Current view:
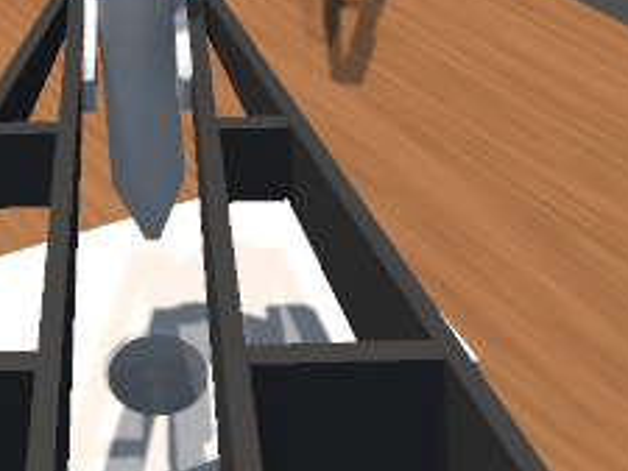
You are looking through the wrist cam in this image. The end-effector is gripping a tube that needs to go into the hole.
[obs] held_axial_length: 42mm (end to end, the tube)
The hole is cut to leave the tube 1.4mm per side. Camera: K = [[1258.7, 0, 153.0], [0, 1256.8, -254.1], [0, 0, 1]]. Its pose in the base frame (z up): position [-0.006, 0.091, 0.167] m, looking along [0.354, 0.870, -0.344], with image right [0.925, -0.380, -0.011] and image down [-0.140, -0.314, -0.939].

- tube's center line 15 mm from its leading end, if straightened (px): (151, 125)
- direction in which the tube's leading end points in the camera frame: [0.07, 0.96, 0.26]

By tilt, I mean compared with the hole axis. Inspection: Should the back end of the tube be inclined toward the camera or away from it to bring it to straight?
The back end should be inclined 5° toward the camera.

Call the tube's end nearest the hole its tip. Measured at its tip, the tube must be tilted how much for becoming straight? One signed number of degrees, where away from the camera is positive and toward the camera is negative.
+5°

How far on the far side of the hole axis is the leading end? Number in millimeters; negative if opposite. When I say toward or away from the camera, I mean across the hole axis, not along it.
+8.4

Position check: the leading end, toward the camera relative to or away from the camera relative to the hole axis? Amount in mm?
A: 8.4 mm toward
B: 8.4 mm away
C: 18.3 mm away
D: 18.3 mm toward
B
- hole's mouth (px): (157, 370)
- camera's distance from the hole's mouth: 15.6 cm
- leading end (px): (152, 234)

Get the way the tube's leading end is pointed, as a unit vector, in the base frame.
[0.02, -0.10, -0.99]

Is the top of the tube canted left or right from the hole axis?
left
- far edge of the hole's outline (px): (157, 331)

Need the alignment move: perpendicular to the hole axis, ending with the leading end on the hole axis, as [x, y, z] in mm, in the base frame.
[-2.8, -8.0, 0.0]
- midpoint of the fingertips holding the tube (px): (135, 1)
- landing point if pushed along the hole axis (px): (153, 312)

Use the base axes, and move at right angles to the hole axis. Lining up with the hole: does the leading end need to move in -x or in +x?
-x
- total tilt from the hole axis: 6°
